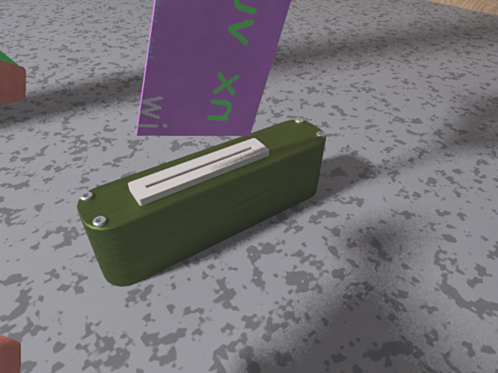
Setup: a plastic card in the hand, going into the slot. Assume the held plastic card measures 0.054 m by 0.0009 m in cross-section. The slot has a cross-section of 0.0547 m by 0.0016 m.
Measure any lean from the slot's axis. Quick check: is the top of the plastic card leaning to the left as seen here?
No.
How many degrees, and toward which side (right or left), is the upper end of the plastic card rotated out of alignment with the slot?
16° to the right
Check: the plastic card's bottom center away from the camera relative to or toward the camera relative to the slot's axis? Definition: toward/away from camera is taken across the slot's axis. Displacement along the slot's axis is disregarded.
toward
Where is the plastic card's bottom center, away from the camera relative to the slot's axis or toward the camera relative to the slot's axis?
toward
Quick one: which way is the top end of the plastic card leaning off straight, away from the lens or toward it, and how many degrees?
Away from the lens, 8°
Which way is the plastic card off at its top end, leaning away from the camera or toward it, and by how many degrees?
Away from the camera, 8°
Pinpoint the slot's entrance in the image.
[203, 165]
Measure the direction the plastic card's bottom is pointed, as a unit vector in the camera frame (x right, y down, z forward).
[-0.27, 0.84, 0.47]
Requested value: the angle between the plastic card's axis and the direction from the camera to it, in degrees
68°
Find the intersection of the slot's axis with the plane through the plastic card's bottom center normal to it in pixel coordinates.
[200, 133]
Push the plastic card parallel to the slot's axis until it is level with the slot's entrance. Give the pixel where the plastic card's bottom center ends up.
[201, 167]
